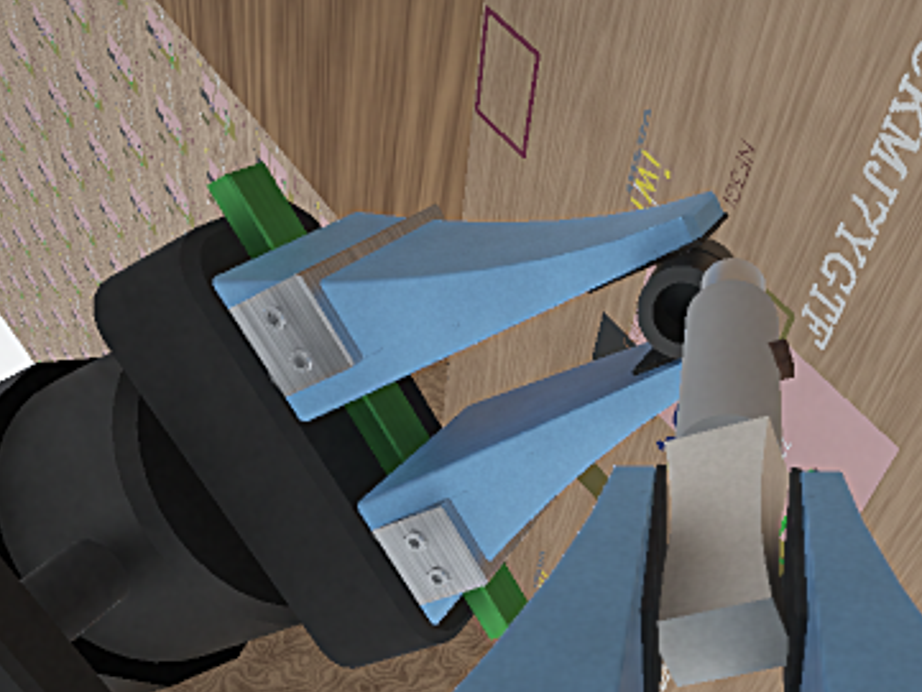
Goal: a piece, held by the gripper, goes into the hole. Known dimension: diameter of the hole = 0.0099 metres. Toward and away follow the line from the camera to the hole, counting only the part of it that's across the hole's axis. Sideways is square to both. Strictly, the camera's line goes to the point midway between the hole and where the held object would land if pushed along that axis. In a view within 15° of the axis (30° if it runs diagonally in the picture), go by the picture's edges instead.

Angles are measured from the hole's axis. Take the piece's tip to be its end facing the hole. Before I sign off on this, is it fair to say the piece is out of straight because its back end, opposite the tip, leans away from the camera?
Yes
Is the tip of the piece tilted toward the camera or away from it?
toward
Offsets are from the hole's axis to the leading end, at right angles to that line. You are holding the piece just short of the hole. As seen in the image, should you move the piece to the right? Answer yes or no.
No
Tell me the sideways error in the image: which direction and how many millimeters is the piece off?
Right, 5.7 mm
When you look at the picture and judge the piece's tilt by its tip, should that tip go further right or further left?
The tip should go further right.
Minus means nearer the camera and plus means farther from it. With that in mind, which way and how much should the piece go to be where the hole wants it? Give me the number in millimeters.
+8.9 mm
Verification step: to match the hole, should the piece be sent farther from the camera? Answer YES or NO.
YES
